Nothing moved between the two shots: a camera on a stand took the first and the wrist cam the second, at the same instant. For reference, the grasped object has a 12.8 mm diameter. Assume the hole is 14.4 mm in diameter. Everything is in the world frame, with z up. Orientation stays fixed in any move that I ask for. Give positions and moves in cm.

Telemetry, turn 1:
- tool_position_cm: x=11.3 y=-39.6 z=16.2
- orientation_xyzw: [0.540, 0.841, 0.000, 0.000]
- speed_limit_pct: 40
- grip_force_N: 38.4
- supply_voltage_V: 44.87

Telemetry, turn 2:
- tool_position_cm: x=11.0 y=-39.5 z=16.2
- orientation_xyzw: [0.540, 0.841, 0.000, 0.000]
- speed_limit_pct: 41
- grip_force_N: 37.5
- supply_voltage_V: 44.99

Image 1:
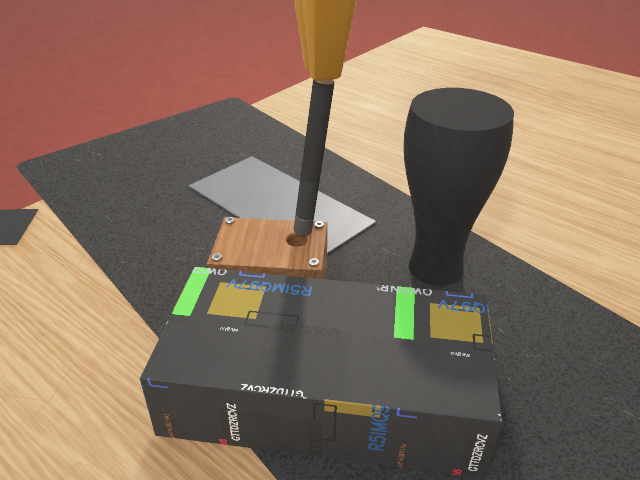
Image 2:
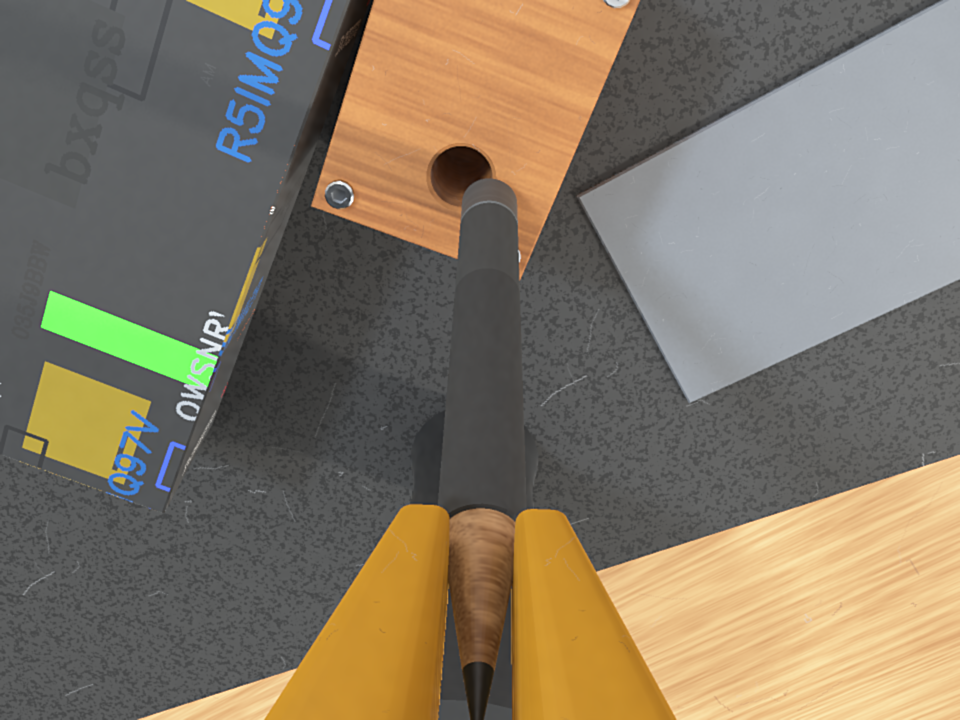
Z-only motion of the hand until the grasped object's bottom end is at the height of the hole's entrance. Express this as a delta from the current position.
x=0.0 y=0.0 z=-0.1

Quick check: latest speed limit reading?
41%

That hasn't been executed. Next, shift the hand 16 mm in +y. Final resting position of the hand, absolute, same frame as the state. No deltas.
x=11.0 y=-37.9 z=16.2
